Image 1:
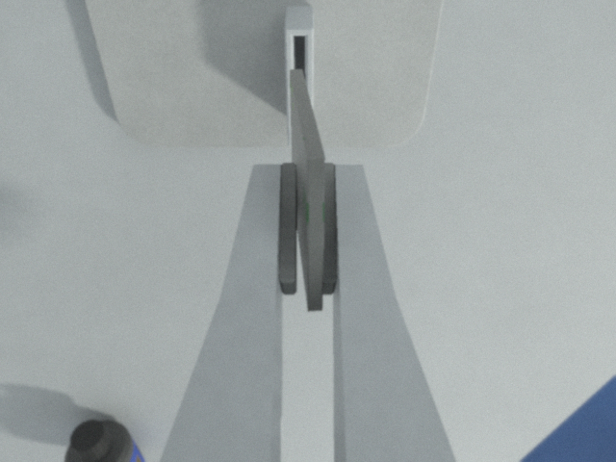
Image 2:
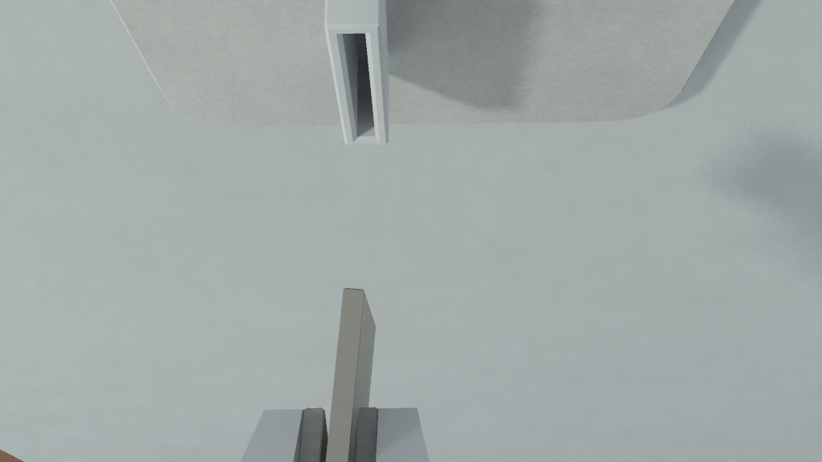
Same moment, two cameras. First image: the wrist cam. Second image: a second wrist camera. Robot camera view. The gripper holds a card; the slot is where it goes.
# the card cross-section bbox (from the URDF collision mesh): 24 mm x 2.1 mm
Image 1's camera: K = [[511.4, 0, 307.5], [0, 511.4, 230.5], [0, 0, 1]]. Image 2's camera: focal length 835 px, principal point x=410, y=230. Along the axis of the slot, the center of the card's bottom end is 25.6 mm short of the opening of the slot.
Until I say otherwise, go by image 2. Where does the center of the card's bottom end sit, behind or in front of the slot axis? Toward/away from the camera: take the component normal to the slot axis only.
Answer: Behind
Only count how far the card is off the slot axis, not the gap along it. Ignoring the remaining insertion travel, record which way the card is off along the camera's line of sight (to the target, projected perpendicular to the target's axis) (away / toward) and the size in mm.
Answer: Away, 3.8 mm
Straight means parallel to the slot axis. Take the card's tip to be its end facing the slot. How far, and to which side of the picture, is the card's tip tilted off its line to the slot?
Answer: 5° to the right
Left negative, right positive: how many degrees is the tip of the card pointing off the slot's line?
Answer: 5°
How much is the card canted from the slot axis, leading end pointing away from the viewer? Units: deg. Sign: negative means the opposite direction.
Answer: -6
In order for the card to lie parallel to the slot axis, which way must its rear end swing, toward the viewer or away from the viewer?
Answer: Toward
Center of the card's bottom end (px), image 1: x=297, y=136
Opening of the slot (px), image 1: x=299, y=92
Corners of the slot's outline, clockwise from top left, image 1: x=293, y=36, x=305, y=36, x=305, y=140, x=295, y=140
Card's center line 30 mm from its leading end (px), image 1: x=314, y=234
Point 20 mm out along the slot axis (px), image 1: x=298, y=139
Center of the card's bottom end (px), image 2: x=361, y=308
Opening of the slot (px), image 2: x=360, y=94
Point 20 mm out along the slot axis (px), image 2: x=358, y=250
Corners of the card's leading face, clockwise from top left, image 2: x=343, y=287, x=364, y=288, x=376, y=324, x=359, y=323
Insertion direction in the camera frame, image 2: [-0.01, -0.94, 0.35]
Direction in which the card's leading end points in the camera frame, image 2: [0.08, -0.96, 0.26]
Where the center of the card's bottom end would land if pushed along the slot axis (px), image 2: x=363, y=109
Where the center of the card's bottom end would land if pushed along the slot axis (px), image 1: x=298, y=75
